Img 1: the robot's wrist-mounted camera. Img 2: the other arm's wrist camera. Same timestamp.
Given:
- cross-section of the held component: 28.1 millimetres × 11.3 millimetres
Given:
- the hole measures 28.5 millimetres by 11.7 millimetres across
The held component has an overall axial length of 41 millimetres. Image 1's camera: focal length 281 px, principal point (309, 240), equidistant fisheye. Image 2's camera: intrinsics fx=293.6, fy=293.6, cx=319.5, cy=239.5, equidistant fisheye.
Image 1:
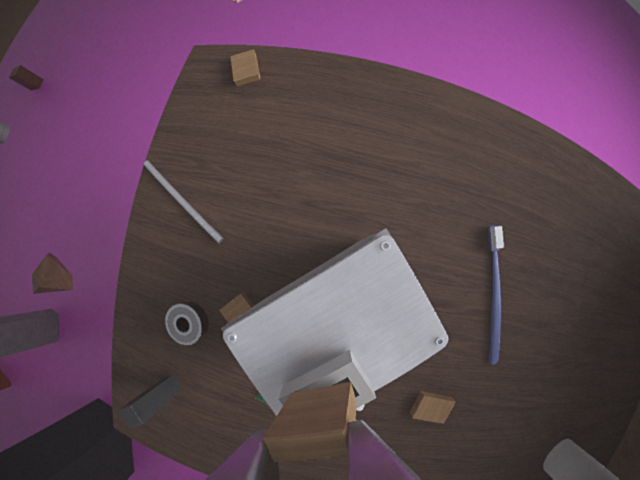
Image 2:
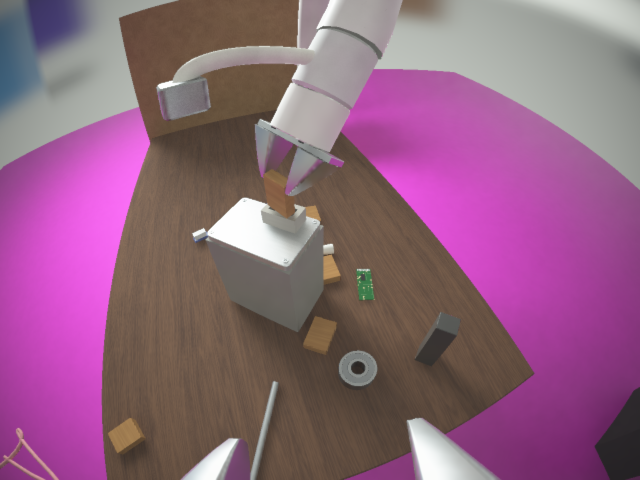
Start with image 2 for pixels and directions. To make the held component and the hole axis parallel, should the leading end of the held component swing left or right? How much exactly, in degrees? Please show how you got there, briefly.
Leading end at (281, 209)
30 mm back along its center line: (278, 186)
If it were straight, that would be at (278, 184)
The difference has a component of 0.2 px right
At about 1.08 px/mm, that's 0.2 / 1.08 = 0.2 mm
Its back end leans asin(0.2 / 30) = 0° that way
=> 0°
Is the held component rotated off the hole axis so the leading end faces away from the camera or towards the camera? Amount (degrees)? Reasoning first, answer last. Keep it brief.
If it were straight, the held component would be seen about 51° from end-on
It's seen about 44° from end-on
Its back end leans 51 - 44 = 7° towards the camera, so its leading end points away from the camera
=> Away, 7°
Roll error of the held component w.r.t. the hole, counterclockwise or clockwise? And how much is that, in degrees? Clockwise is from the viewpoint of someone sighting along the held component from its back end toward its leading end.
Clockwise, 16°
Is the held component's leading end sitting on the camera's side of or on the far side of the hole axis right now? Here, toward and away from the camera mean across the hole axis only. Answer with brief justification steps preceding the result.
Image 2: leading end at (281, 209), hole at (282, 208)
Image 1: leading end at (323, 397), hole at (327, 400)
Let g be the gap along the axis, d the offset away from image 2's camera, and s the offset to the right in image 2
s ≈ -1.7 mm
In image 2 it looks 0.0 mm out along the axis: 0.78 g + 0.62 d = 0.0
In image 1 it looks -1.5 mm across the axis (right is positive): 0.92 d - 0.38 s = -1.5
Solving: g = 1.9 mm, d = -2.3 mm
=> Camera's side
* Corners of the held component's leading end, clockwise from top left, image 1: (293, 393), (349, 382), (354, 401), (299, 410)
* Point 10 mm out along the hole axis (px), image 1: (326, 410)
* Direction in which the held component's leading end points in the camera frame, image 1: [0.19, 0.09, 0.98]
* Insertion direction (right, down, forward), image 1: [0.07, 0.05, 1.00]
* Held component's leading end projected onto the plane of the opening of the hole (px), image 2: (281, 210)
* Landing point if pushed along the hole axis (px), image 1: (323, 395)
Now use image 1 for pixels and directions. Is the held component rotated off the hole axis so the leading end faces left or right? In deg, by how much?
Right, 7°
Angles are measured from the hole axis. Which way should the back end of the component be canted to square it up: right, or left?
It should be canted right.
